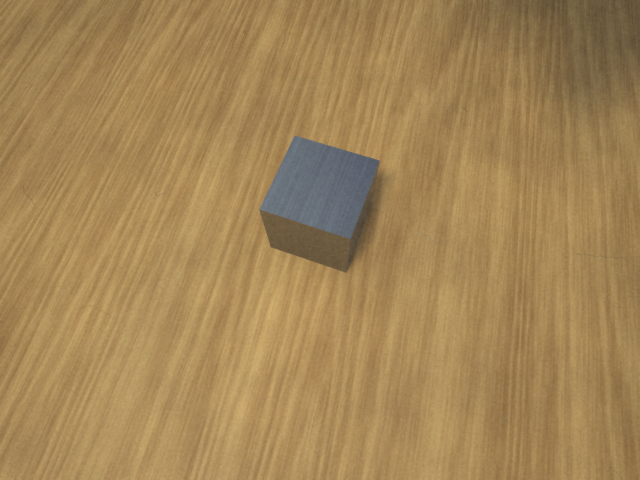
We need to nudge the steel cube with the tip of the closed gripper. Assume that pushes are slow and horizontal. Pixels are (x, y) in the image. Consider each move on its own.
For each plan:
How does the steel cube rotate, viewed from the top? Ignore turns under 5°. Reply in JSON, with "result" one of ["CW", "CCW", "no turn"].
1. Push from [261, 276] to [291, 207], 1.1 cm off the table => {"result": "CW"}
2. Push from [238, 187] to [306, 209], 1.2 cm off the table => {"result": "no turn"}
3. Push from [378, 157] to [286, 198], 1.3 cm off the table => {"result": "CCW"}
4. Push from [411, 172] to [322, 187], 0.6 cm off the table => {"result": "CCW"}
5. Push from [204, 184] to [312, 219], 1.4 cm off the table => {"result": "CCW"}
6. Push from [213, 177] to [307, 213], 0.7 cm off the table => {"result": "no turn"}
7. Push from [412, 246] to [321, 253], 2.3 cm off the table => {"result": "CW"}
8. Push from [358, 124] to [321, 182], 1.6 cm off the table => {"result": "CCW"}
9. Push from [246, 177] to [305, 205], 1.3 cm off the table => {"result": "no turn"}
